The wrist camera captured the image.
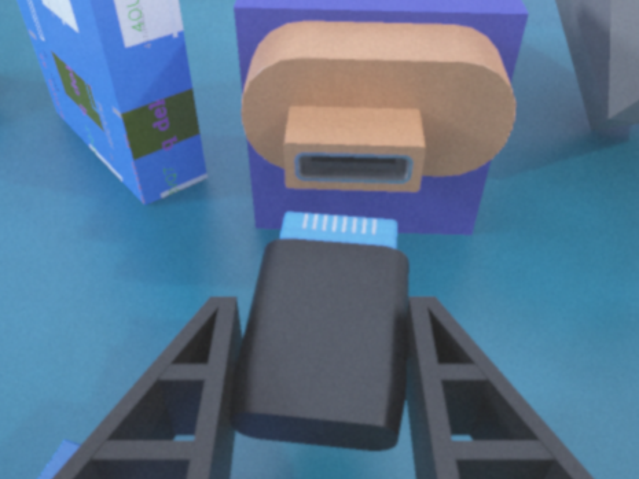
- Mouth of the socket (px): [353, 168]
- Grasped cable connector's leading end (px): [340, 223]
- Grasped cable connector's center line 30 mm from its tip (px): [321, 373]
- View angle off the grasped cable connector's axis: 46°
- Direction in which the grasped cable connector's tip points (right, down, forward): [0.11, -0.76, 0.64]
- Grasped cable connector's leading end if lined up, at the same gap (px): [353, 206]
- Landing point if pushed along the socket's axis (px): [341, 185]
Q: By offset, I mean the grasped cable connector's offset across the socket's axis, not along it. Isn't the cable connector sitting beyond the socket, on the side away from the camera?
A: Yes
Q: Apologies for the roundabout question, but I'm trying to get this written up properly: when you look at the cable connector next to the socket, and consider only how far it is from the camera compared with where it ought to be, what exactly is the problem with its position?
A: It's too far from the camera
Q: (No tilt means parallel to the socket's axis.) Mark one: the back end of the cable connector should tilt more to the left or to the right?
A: right
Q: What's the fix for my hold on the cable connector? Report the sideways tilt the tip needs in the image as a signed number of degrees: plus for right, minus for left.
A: -4°
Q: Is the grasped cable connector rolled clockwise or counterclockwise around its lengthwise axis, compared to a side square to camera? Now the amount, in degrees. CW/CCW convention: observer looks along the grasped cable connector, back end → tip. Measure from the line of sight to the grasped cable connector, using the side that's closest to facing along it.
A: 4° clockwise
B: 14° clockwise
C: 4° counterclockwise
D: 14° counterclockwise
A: C
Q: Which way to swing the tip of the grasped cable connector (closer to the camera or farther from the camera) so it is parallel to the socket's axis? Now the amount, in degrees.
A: Farther, 4°
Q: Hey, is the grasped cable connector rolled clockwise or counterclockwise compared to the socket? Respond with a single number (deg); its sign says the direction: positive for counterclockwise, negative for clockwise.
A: 0
